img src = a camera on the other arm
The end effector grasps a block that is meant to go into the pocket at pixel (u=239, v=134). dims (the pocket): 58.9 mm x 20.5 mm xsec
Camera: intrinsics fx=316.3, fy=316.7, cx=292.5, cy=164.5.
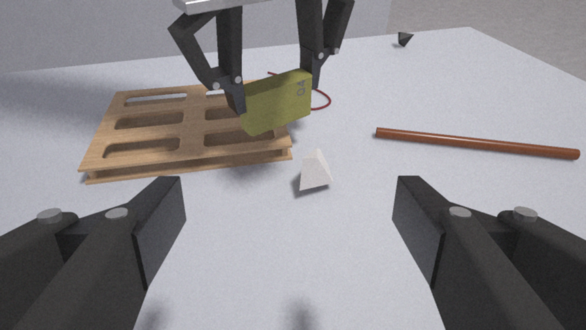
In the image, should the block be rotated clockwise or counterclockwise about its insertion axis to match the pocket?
clockwise

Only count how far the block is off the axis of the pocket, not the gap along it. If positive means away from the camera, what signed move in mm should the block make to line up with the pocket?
+8.1 mm

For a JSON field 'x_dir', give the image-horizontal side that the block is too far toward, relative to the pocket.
right

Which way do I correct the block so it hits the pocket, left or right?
left

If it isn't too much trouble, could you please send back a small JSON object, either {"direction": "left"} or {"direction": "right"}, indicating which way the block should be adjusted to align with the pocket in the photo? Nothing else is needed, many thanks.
{"direction": "left"}
